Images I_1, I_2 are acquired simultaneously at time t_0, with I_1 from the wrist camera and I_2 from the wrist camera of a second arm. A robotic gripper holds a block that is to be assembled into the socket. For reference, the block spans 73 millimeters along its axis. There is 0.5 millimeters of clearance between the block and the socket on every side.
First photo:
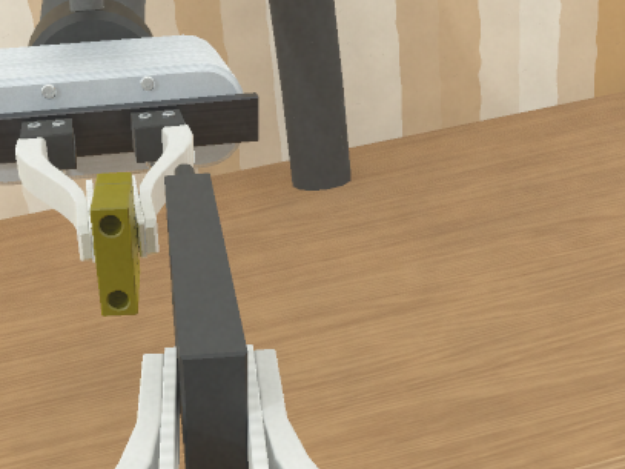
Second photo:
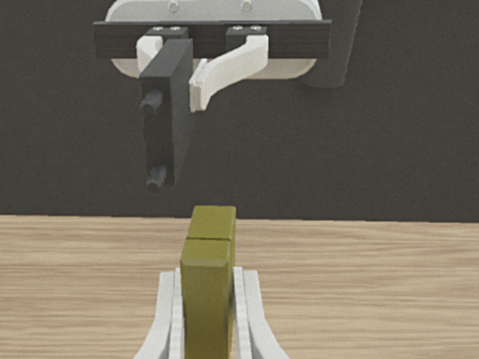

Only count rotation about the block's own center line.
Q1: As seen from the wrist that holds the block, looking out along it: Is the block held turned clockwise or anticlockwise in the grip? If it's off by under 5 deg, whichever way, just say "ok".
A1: ok
